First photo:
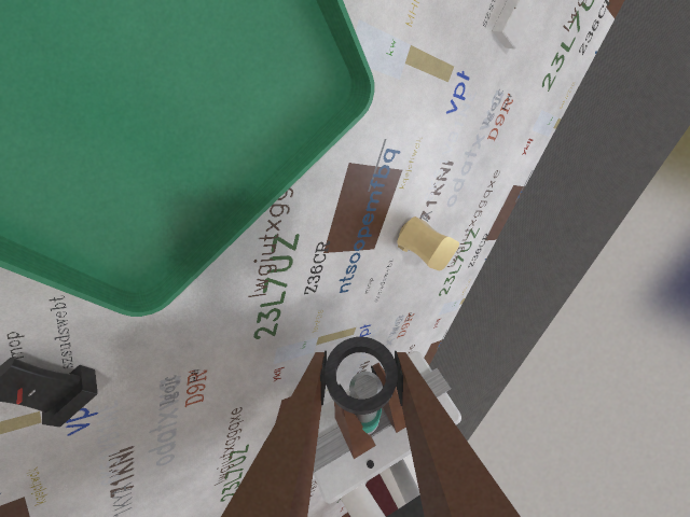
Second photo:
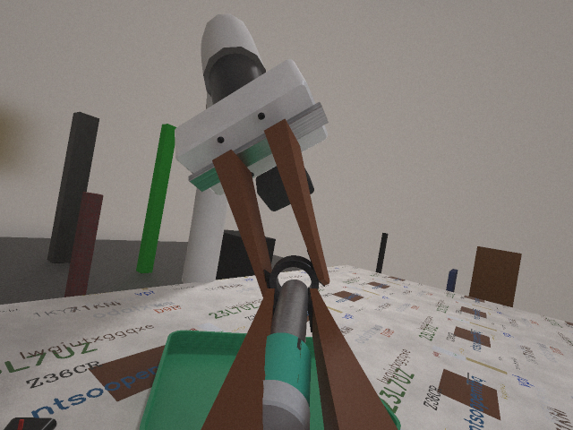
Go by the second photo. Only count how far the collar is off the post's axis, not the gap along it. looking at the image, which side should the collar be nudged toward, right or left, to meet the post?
right
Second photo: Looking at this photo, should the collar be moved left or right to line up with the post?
It should be moved right.
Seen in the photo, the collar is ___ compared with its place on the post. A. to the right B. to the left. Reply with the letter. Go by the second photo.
B
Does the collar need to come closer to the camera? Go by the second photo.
Yes.
